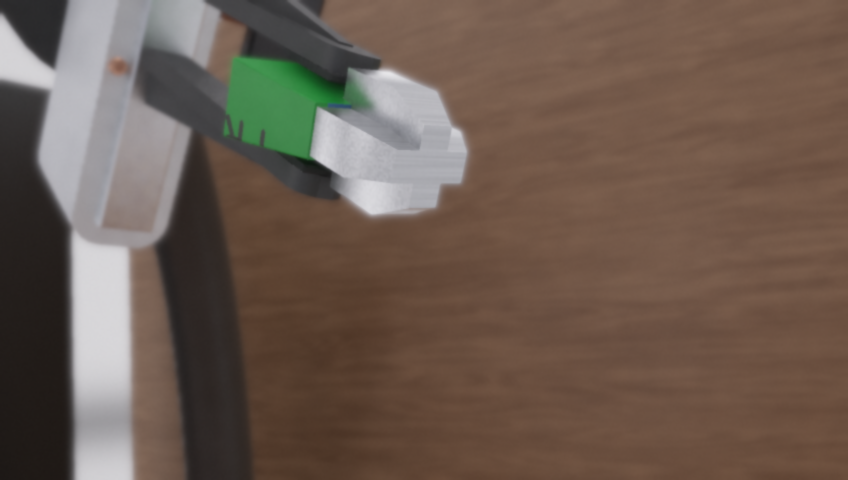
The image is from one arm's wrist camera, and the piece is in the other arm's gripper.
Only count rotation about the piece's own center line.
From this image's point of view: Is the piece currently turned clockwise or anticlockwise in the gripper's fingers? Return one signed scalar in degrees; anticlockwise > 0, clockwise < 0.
7
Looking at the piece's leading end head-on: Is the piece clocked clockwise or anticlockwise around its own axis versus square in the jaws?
anticlockwise
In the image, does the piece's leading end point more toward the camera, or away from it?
toward
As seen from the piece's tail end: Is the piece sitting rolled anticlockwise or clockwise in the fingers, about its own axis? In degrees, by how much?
clockwise, 7°
